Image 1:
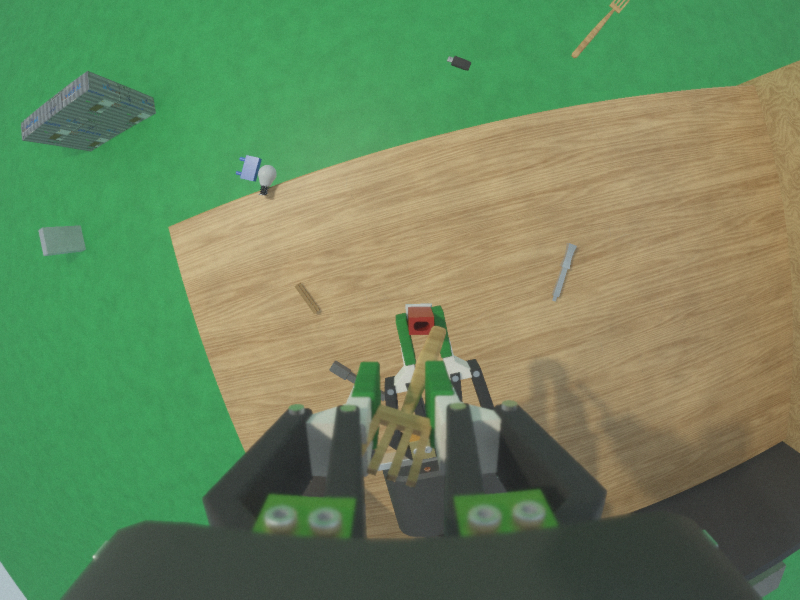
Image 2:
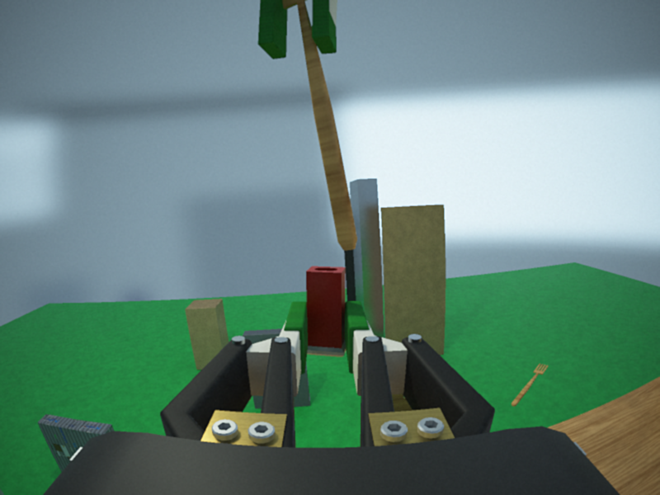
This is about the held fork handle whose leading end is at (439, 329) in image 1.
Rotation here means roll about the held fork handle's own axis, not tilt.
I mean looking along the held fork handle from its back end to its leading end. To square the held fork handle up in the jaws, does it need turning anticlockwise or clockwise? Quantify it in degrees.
15° anticlockwise
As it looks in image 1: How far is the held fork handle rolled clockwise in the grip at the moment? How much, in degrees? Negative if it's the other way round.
15
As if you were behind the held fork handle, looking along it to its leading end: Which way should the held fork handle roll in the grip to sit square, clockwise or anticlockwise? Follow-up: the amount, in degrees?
15° anticlockwise
